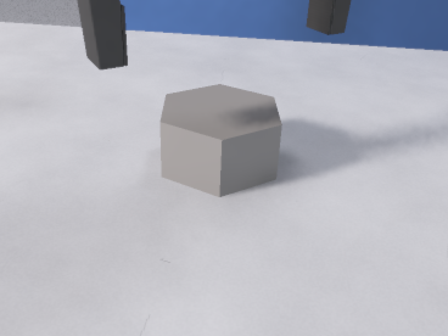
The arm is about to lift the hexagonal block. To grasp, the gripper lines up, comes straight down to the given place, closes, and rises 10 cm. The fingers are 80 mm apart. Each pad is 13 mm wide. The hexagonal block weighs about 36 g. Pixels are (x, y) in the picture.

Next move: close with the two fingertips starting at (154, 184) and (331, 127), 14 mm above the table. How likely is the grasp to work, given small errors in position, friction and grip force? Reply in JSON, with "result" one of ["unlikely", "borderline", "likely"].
{"result": "borderline"}
